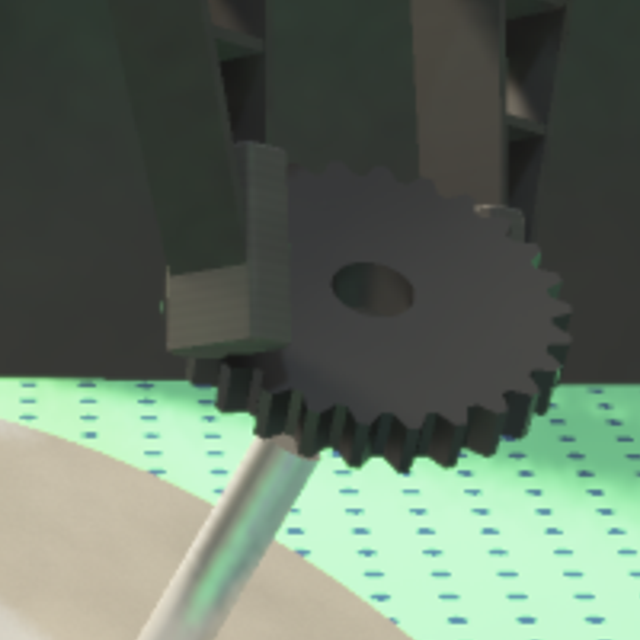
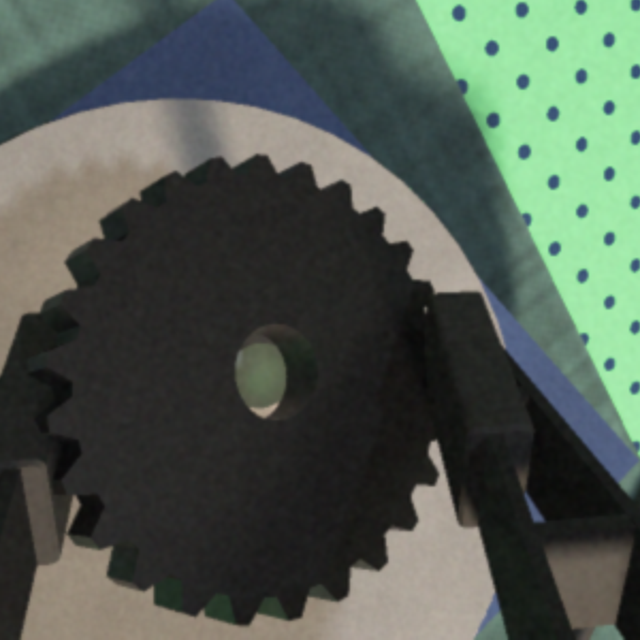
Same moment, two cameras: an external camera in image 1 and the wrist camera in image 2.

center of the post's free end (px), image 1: (291, 441)
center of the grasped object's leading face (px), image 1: (363, 334)
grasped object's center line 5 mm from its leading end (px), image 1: (369, 307)
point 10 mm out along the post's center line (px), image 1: (325, 384)
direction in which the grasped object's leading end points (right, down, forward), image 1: [-0.25, 0.67, 0.69]
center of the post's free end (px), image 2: (260, 375)
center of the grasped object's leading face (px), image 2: (247, 376)
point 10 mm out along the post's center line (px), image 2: (260, 375)
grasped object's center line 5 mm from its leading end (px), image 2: (265, 373)
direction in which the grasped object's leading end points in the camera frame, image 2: [-0.58, 0.29, 0.76]
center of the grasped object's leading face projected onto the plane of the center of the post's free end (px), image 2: (249, 375)
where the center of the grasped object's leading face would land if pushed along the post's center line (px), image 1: (299, 443)

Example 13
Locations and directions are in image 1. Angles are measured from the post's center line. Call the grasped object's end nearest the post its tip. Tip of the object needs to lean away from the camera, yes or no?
No

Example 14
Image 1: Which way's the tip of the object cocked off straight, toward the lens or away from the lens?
Away

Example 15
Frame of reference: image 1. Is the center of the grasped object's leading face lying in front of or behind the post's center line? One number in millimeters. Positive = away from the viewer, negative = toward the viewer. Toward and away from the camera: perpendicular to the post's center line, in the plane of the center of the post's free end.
1.4

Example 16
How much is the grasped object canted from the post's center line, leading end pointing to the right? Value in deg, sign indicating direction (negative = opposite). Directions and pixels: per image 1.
14

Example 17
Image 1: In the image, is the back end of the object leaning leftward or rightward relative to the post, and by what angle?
Leftward, 14°
